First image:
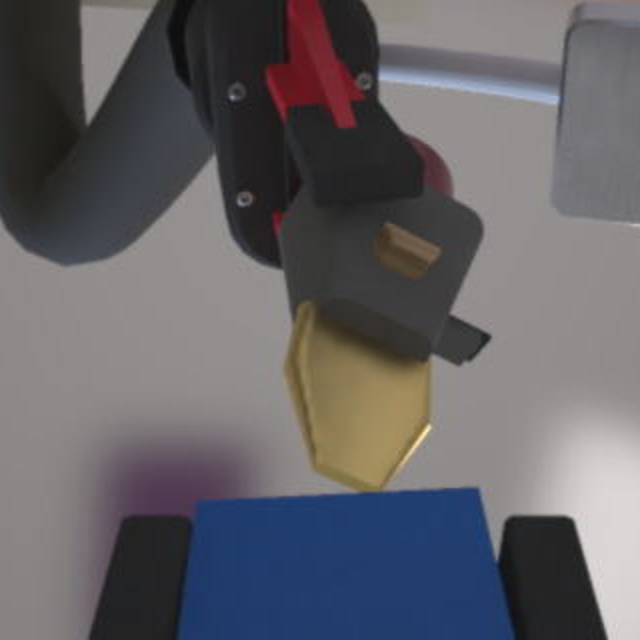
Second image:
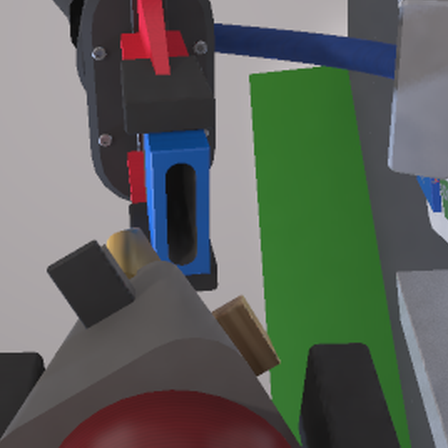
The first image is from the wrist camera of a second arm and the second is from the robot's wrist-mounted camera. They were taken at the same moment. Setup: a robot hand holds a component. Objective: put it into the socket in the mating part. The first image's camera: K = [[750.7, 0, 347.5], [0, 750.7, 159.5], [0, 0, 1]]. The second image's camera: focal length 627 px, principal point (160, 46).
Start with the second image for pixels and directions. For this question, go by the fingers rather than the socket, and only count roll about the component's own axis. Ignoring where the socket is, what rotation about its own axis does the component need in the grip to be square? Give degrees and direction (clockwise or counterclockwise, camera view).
28° clockwise

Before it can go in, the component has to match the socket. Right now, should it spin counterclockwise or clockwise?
clockwise

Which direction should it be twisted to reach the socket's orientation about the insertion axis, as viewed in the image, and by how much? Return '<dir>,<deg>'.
clockwise,28

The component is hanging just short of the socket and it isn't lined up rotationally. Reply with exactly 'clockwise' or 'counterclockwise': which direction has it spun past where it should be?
counterclockwise

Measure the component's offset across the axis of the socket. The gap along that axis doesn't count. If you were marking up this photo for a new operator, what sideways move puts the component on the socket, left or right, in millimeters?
Right, 9.2 mm

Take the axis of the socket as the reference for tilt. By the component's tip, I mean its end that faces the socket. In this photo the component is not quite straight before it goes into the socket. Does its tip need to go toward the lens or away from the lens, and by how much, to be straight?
Toward the lens, 10°

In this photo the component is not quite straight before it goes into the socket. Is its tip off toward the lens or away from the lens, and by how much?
Away from the lens, 10°

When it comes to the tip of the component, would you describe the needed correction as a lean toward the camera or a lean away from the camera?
Toward

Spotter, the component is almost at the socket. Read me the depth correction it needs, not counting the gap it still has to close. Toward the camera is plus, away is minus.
-2.6 mm

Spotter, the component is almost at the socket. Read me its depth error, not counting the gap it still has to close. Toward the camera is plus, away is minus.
+2.6 mm
